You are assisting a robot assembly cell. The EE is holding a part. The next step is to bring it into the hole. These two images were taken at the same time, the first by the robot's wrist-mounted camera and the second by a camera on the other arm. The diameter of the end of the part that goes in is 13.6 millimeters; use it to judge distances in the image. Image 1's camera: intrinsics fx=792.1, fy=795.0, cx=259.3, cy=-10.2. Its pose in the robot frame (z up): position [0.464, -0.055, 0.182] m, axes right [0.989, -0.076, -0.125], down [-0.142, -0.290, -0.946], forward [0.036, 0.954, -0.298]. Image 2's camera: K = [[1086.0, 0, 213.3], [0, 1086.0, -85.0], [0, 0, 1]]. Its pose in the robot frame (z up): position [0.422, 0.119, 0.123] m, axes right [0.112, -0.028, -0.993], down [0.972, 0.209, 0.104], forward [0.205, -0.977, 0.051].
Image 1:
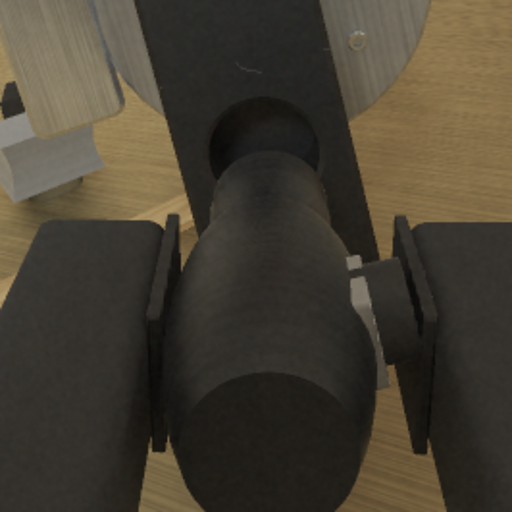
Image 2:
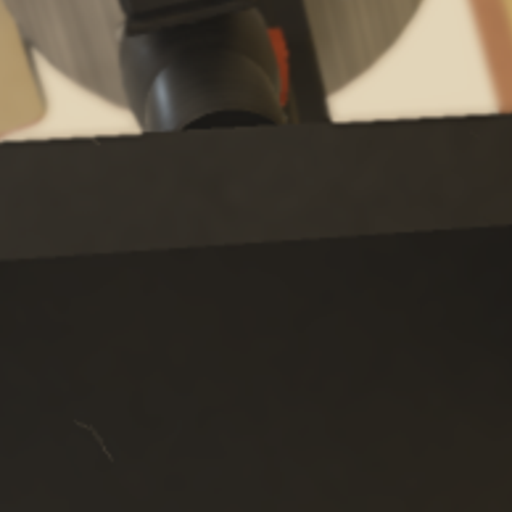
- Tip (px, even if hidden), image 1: (269, 202)
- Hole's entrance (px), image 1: (263, 155)
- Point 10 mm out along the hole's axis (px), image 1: (262, 185)
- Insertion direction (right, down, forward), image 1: [0.02, -0.16, 0.99]
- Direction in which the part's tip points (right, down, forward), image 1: [0.01, -0.16, 0.99]
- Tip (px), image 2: (228, 174)
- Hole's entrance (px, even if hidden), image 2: (255, 264)
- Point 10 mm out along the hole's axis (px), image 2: (237, 197)
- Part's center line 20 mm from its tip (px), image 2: (203, 84)
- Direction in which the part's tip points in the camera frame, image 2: [0.12, 0.26, -0.96]
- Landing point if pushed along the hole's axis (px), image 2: (256, 274)
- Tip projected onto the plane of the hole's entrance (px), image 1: (270, 155)

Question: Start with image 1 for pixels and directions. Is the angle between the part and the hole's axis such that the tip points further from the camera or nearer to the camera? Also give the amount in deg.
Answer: 0°

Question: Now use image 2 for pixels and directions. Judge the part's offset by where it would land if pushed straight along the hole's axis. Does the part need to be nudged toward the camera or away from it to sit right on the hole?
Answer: Toward it

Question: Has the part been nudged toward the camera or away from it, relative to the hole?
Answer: Away from it
